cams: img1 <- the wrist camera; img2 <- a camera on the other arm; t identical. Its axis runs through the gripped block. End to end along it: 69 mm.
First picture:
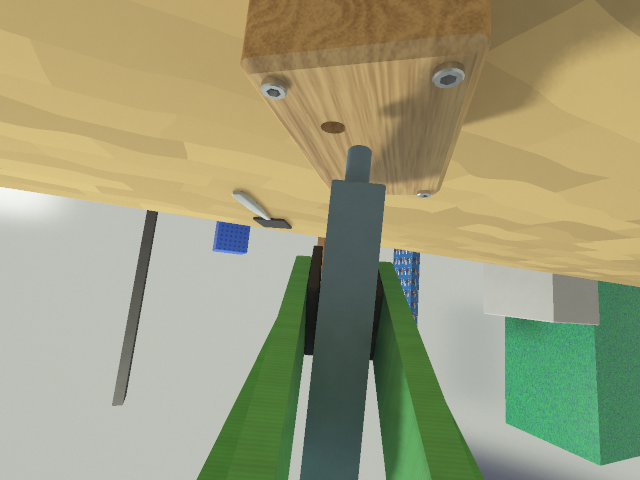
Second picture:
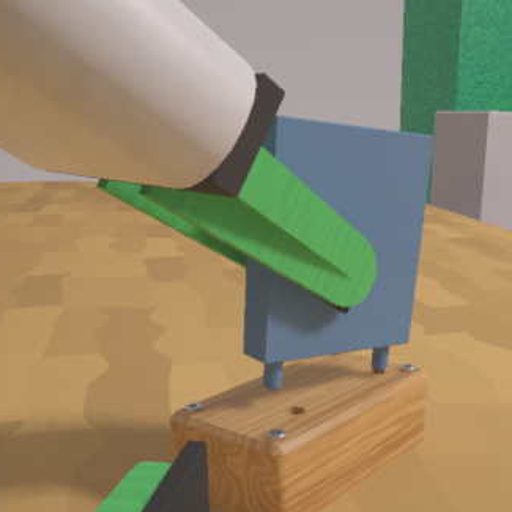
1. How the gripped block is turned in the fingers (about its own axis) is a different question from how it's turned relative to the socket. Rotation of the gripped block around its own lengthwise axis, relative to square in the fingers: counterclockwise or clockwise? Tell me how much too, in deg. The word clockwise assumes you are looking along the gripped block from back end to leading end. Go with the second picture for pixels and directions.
0°
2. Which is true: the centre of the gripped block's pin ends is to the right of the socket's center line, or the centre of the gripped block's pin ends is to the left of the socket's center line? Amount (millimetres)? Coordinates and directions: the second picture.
left, 2.8 mm
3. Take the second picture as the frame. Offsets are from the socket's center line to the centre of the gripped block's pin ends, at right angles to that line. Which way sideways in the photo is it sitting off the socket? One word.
left
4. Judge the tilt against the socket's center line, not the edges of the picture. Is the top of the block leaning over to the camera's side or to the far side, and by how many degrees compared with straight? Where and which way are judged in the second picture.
To the far side, 2 degrees.
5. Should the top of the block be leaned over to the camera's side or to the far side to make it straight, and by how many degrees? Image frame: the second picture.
To the camera's side, 2 degrees.
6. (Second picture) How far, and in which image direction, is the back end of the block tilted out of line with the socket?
5° to the right
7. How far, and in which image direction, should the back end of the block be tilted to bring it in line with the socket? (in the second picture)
5° to the left
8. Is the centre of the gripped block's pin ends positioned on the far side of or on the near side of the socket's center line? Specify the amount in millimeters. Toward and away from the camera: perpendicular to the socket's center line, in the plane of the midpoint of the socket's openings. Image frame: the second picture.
near side, 0.5 mm
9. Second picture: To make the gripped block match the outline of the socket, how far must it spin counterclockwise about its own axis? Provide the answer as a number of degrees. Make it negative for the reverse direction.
+13
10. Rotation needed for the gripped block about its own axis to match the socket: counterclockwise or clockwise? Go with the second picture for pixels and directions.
counterclockwise
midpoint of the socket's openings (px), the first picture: [348, 162]
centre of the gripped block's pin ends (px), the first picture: [352, 173]
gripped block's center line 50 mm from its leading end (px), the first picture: [333, 356]
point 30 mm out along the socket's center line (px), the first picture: [339, 267]
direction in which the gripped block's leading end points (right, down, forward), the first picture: [0.11, -0.99, 0.07]
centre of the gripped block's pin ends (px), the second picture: [328, 377]
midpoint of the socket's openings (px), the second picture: [338, 389]
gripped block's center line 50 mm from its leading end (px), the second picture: [343, 201]
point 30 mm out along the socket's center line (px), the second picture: [338, 289]
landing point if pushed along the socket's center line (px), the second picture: [328, 390]
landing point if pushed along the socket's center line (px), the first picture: [353, 159]
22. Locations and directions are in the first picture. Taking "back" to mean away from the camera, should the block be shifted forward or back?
back
